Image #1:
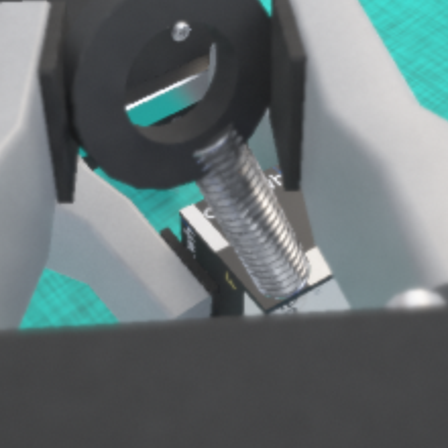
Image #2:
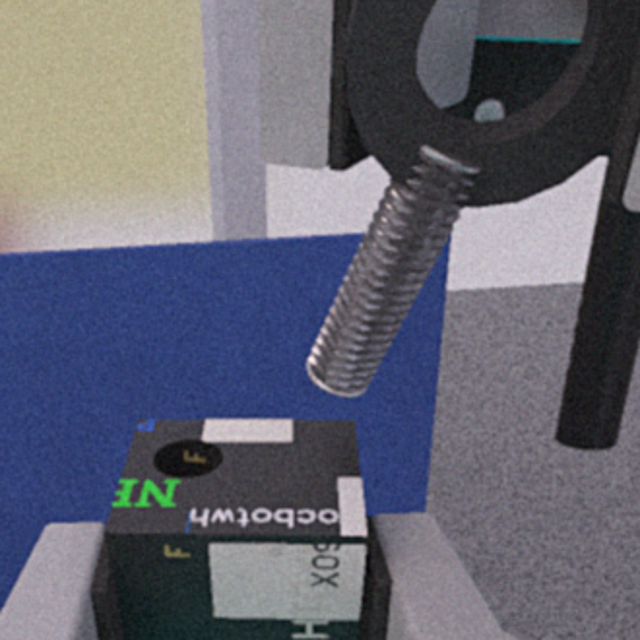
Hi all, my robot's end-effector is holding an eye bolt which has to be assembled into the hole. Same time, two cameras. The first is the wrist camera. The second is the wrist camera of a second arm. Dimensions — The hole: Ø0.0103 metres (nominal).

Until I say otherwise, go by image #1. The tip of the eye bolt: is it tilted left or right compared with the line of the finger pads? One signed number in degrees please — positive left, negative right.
-22
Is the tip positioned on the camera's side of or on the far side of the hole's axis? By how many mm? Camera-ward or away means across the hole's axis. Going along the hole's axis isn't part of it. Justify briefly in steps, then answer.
Image #1: tip at [283, 275], hole at [335, 213]
Image #2: tip at [336, 376], hole at [188, 458]
Let g be the gap along the axis, d the offset away from image #1's camera, and s the offset to the right in image #1
s ≈ -8.4 mm
In image #1 it looks -11.0 mm out along the axis: 0.72 g + 0.7 d + 0.02 s = -11.0
In image #2 it looks 10.2 mm out along the axis: 0.84 g - 0.34 d + 0.42 s = 10.2
Solving: g = 7.1 mm, d = -22.8 mm
Answer: 22.8 mm to the camera's side
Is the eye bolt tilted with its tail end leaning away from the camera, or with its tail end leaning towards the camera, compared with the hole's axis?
Towards
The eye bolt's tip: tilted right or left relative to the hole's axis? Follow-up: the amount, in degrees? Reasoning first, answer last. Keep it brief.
Tip at [283, 275]
50 mm back along its center line: [159, 51]
If it were straight, that would be at [294, 21]
The difference has a component of 130.6 px left
At about 7.28 px/mm, that's 130.6 / 7.28 = 17.9 mm
Its tail end leans asin(17.9 / 50) = 21° that way, so its tip points right
Answer: 21 deg right
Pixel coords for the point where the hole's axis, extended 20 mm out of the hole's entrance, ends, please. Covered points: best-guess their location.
[342, 133]
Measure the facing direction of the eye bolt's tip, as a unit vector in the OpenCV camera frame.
[0.40, 0.77, 0.50]
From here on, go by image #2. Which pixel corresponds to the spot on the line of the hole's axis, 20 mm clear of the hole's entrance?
[176, 327]
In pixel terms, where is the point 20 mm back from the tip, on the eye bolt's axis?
[395, 257]
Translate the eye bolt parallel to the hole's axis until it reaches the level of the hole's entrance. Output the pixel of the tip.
[334, 418]
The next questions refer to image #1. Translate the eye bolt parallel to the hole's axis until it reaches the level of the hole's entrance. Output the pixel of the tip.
[282, 303]
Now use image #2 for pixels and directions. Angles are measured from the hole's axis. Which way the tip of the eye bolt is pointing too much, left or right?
It points too much to the left.
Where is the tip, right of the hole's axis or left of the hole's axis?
Right
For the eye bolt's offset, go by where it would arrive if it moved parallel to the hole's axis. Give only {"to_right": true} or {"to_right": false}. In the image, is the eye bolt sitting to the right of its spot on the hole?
{"to_right": true}
